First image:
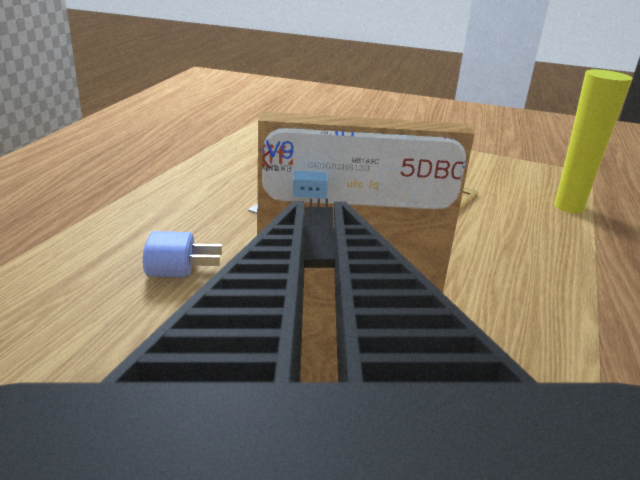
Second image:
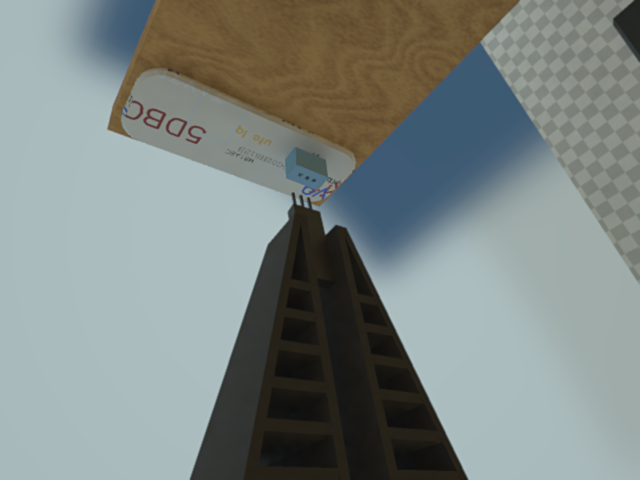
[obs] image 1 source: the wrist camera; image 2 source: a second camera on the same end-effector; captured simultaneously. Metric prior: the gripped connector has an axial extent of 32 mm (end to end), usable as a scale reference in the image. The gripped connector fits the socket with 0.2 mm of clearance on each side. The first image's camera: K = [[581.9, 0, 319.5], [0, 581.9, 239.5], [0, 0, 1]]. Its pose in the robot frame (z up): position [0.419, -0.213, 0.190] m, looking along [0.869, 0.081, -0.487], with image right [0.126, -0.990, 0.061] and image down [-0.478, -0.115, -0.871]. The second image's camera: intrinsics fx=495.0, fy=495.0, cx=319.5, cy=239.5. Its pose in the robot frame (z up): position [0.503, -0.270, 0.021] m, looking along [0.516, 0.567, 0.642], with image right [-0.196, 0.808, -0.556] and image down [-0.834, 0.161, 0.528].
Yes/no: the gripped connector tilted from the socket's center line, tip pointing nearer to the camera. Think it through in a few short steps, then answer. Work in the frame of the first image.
If it were straight, the gripped connector would be seen about 25° from end-on
It's seen about 34° from end-on
Its back end leans 34 - 25 = 9° further from the camera, so its tip points nearer to the camera
Answer: Yes
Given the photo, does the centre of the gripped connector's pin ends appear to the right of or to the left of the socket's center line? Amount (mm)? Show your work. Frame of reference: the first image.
Tip at (318, 199), socket at (310, 189)
Gap along the axis ≈ 8.1 mm
Pushed straight in, it lands at (318, 189)
Its miss has a component of 8.7 px to the right
Scale that way ≈ 2.98 px/mm
Offset = 8.7 / 2.98 = 2.9 mm
Answer: Right, 2.9 mm
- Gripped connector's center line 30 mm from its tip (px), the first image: (319, 258)
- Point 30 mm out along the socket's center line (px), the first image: (308, 231)
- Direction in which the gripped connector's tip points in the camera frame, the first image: [-0.01, -0.61, 0.79]
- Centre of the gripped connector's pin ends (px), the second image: (300, 195)
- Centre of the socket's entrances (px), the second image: (307, 177)
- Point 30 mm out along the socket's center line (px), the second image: (315, 260)
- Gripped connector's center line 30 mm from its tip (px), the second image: (316, 275)
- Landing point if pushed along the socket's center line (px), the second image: (298, 175)
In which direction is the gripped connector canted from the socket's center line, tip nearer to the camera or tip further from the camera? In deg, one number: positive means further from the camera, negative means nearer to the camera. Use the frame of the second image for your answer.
7
